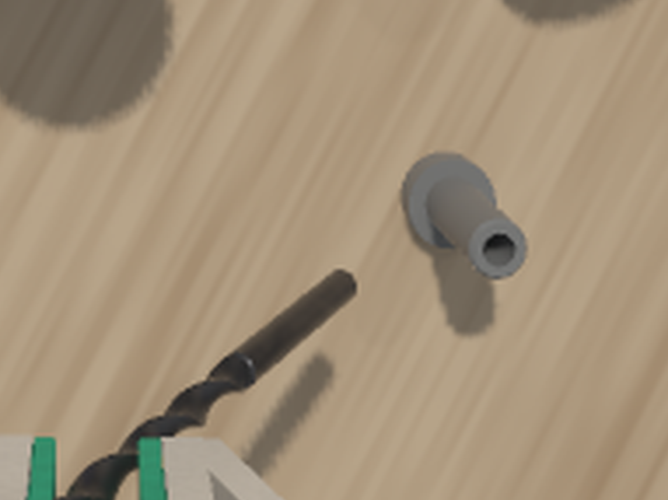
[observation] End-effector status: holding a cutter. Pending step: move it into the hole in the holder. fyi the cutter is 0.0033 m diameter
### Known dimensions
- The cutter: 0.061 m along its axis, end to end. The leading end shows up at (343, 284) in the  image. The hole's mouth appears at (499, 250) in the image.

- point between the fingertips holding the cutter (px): (96, 482)
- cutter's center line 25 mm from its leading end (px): (247, 363)
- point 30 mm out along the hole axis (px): (611, 360)
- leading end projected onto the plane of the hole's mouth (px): (325, 259)
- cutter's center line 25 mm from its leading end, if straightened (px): (413, 385)
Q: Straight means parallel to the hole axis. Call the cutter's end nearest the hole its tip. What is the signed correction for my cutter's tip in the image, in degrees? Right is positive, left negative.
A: -34°
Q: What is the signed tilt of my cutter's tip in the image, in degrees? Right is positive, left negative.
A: 34°
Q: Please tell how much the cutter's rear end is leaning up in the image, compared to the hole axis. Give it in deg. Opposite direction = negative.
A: 2
